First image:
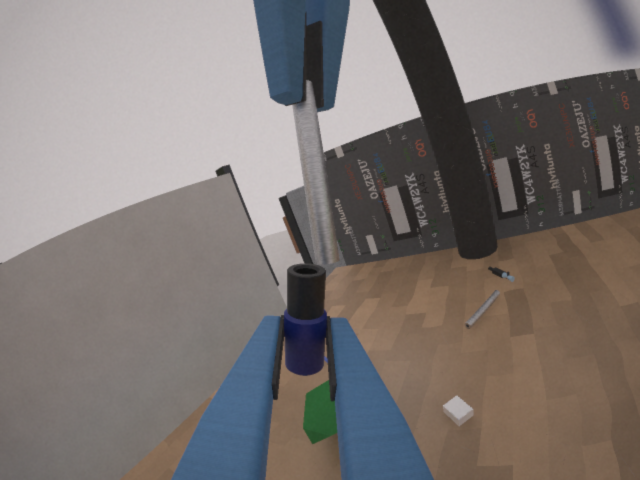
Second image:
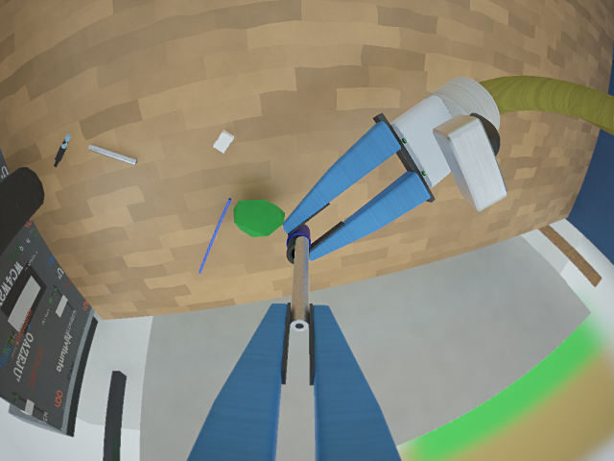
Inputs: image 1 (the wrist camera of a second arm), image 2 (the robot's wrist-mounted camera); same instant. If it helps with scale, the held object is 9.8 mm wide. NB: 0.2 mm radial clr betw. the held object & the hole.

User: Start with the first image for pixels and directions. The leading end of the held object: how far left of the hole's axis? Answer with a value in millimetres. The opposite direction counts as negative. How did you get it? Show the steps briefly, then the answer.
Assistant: Tip at [327, 261], hole at [306, 269]
Gap along the axis ≈ 7.7 mm
Pushed straight in, it lands at [326, 279]
Its miss has a component of 20.6 px right
Scale that way ≈ 2.31 px/mm
Offset = 20.6 / 2.31 = 8.9 mm
Answer: -8.9

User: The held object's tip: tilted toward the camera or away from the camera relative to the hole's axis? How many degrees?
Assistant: Toward, 8°

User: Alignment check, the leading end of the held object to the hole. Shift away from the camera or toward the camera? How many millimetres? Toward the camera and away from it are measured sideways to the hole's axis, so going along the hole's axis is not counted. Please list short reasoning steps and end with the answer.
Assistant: The first image: tip at [327, 261], hole at [306, 269]
The second image: tip at [302, 242], hole at [297, 254]
Let g be the gap along the axis, d the offset away from the first image's camera, and s the offset to the right in the first image
s ≈ 8.9 mm
In the first image it looks 3.4 mm out along the axis: 0.94 g + 0.35 d - 0.01 s = 3.4
In the second image it looks 2.5 mm across the axis (right is positive): -0.78 d - 0.63 s = 2.5
Solving: g = 7.6 mm, d = -10.4 mm
Answer: Away, 10.4 mm

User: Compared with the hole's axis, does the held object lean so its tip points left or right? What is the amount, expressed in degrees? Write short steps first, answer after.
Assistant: Tip at [327, 261]
50 mm back along its center line: [309, 140]
If it were straight, that would be at [333, 135]
The difference has a component of 24.0 px left
At about 2.55 px/mm, that's 24.0 / 2.55 = 9.4 mm
Its tail end leans asin(9.4 / 50) = 11° that way, so its tip points right
Answer: Right, 11°
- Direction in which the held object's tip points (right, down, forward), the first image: [0.15, 0.98, 0.10]
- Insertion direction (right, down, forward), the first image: [-0.04, 0.97, 0.24]
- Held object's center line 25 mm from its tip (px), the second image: [301, 263]
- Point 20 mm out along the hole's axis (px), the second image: [297, 266]
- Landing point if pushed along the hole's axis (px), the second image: [302, 238]

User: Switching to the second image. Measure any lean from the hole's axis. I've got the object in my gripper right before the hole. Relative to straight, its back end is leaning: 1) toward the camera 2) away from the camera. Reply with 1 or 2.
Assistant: 2

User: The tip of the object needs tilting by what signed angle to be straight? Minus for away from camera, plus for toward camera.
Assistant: -14°
